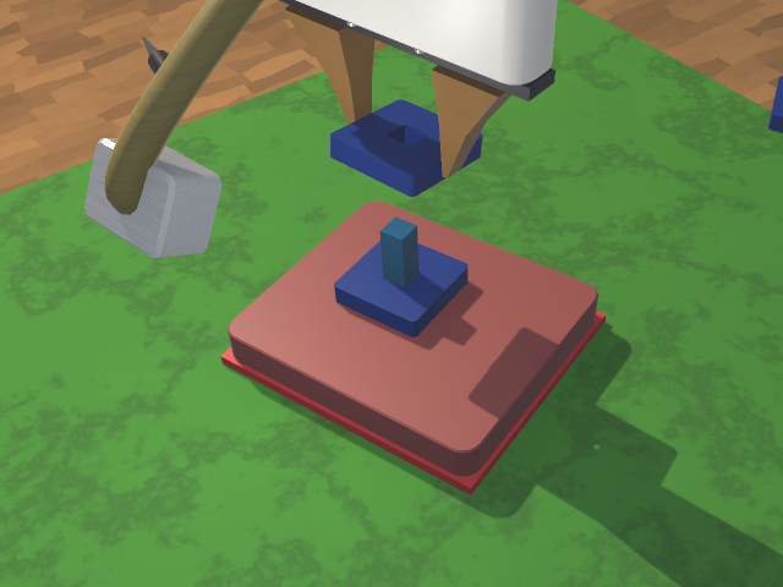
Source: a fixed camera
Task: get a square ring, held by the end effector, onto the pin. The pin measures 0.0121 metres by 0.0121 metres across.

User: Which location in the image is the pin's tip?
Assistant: (398, 228)

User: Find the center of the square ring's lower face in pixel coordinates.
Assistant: (405, 156)

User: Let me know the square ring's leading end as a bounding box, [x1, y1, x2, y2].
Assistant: [327, 119, 482, 198]

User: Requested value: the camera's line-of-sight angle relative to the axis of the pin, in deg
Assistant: 50.8°

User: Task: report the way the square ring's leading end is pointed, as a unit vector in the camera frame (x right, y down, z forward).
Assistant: [-0.05, 0.79, 0.61]

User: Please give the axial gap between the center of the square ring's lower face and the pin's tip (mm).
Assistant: 40 mm

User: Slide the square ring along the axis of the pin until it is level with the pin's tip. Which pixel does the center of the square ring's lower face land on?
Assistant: (409, 229)

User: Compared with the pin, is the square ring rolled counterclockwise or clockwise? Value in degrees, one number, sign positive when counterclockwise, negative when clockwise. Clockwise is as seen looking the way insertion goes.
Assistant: -5.3

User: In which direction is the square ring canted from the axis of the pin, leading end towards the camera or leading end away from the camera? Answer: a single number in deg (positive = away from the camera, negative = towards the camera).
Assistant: -4.9

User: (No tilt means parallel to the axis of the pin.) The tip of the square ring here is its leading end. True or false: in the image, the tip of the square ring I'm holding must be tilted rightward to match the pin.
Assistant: True

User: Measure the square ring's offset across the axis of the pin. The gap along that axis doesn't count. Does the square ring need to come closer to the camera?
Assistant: No.

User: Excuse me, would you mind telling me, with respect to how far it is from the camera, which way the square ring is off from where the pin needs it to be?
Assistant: Too near the camera
